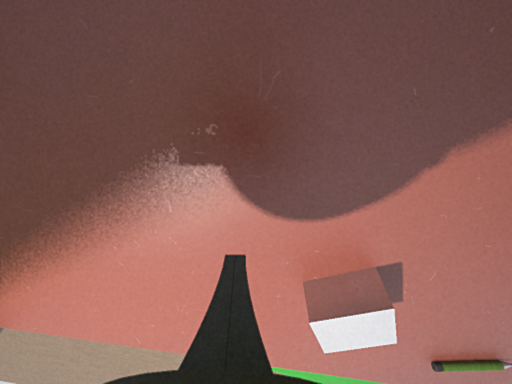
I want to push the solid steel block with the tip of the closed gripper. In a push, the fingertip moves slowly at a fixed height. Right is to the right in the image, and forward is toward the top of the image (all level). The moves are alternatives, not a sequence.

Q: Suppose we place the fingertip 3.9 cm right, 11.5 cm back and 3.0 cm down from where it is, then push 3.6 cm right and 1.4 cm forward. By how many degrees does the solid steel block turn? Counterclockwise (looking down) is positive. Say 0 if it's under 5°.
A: 0

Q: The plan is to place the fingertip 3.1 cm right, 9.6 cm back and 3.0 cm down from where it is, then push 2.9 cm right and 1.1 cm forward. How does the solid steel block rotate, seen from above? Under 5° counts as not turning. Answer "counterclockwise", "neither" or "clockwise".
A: clockwise

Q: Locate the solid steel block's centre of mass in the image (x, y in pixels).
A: (348, 312)

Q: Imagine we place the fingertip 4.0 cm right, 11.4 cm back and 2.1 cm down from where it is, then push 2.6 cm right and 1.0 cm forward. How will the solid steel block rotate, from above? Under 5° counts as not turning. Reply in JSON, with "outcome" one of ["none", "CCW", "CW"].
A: {"outcome": "none"}

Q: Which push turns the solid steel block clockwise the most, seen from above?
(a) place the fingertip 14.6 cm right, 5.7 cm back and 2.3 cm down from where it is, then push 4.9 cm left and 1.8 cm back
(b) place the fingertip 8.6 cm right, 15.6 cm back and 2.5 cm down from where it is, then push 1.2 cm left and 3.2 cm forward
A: (b)
